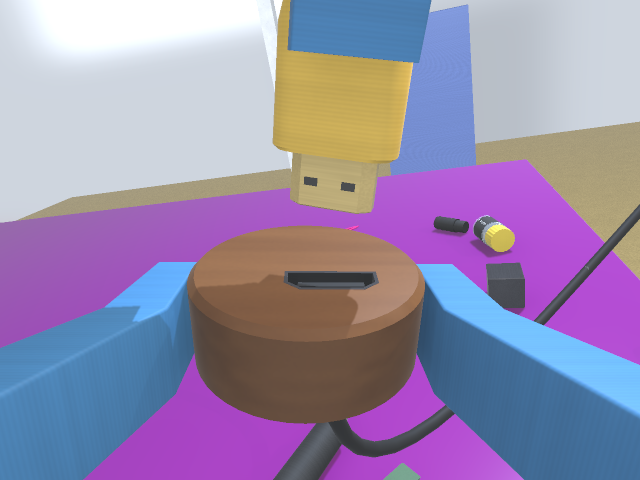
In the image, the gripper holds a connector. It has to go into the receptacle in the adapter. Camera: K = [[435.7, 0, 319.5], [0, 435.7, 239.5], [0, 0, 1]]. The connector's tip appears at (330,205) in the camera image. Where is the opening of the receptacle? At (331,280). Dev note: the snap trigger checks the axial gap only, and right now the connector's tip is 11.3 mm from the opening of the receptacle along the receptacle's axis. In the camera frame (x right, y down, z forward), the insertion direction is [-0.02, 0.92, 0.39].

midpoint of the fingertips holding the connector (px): (338,55)
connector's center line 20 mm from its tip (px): (342,79)
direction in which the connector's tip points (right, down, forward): [-0.09, 0.92, 0.37]
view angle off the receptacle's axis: 62°
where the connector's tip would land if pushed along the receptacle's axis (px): (328,266)
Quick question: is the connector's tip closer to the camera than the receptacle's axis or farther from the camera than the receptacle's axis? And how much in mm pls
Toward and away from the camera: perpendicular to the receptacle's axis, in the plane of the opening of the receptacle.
farther, 5.2 mm
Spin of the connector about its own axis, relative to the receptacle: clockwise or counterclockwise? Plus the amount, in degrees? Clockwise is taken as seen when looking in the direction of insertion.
clockwise, 17°
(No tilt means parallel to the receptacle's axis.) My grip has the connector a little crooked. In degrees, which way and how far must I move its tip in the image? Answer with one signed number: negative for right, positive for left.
-4°
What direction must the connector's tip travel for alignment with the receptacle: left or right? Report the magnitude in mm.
right, 0.6 mm
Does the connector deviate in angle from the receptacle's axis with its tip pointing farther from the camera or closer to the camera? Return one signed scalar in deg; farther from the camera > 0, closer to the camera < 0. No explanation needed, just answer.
-1
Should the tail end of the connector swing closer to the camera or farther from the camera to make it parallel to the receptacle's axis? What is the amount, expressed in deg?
closer, 1°
